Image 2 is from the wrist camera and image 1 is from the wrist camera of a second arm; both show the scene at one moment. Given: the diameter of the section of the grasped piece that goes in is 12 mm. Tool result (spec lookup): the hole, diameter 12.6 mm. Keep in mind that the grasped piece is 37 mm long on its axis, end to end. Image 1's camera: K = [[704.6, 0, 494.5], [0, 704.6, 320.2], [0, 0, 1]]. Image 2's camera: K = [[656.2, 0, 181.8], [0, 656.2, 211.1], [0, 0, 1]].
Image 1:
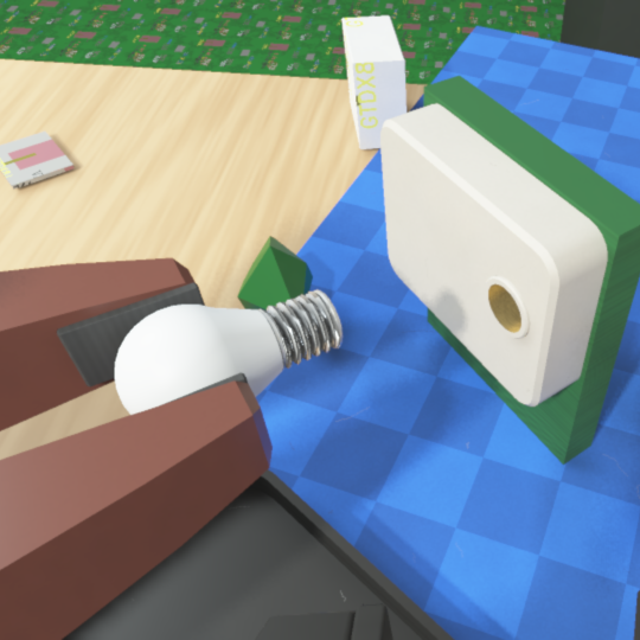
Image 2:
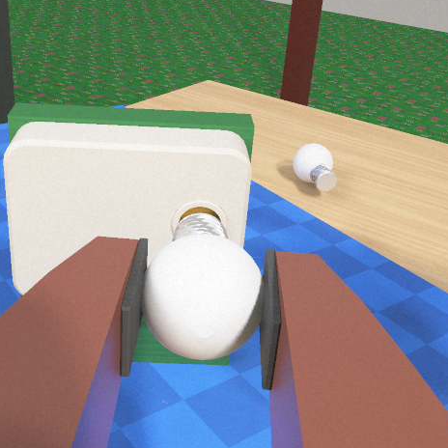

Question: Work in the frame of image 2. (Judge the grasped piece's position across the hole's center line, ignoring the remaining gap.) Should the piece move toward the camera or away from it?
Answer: away
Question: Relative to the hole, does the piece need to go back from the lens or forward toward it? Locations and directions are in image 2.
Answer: Back from the lens, 20.4 mm.
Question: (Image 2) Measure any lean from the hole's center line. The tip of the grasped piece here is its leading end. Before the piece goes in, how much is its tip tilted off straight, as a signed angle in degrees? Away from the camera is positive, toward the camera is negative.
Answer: +5°
